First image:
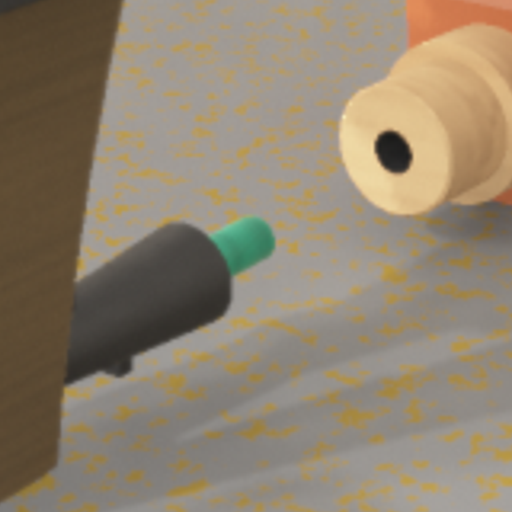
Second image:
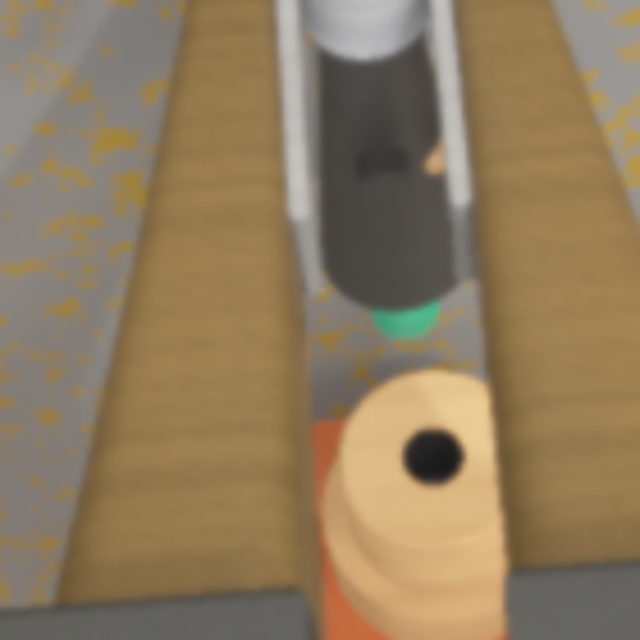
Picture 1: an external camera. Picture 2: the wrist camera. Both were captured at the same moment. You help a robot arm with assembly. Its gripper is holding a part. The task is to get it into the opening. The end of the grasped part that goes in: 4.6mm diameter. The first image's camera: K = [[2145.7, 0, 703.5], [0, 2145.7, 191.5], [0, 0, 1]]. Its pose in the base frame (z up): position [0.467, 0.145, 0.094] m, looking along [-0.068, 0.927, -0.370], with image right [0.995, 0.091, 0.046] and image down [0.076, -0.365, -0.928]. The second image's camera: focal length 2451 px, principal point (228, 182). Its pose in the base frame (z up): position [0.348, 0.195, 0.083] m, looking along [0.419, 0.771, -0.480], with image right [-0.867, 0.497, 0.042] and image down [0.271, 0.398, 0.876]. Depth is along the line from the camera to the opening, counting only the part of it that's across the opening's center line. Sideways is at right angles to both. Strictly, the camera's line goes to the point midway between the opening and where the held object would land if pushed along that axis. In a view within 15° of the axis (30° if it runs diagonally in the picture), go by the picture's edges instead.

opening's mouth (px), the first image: (393, 152)
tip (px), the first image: (257, 236)
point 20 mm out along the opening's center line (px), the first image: (272, 210)
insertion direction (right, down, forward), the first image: [0.48, -0.31, 0.82]
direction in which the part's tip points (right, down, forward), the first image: [0.47, -0.33, 0.82]
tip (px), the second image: (405, 310)
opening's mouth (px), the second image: (433, 456)
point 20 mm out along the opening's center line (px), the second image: (421, 348)
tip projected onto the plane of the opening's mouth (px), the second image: (421, 440)
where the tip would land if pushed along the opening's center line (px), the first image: (399, 165)

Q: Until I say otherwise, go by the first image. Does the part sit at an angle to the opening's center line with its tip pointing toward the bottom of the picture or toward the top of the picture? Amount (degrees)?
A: up, 1°

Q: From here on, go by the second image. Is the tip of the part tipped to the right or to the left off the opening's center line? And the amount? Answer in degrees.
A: 0°

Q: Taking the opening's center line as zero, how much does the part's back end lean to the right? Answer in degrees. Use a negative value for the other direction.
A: 0

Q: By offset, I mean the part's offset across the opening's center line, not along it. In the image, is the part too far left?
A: Yes

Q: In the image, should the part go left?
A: No
